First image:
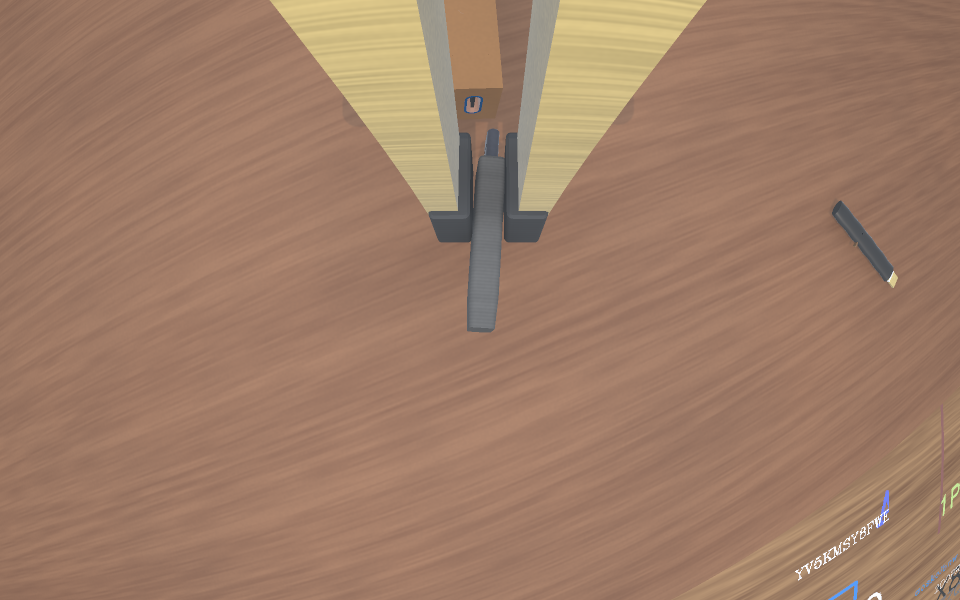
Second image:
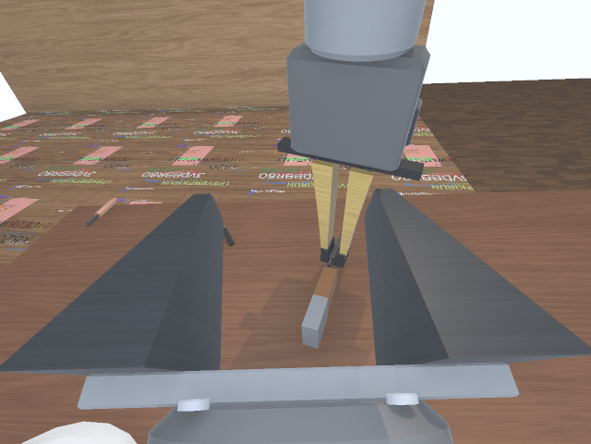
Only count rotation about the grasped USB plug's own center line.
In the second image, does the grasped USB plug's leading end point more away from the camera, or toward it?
toward
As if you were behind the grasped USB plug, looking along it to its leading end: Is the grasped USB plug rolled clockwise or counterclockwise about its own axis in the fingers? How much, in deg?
clockwise, 5.2°
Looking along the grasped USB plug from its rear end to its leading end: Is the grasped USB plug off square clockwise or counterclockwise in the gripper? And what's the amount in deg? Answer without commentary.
clockwise, 5.2°
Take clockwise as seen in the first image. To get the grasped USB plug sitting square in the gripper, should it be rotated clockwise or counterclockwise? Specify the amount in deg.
counterclockwise, 5.2°
